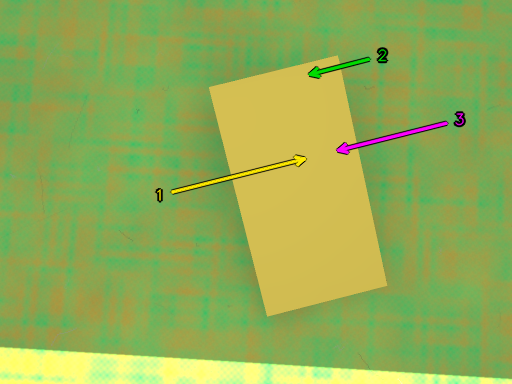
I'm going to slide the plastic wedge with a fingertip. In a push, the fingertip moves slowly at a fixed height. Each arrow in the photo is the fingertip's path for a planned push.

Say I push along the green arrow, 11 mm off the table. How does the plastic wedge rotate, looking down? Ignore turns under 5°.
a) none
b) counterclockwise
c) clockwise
b

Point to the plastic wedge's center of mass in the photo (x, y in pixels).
(292, 162)
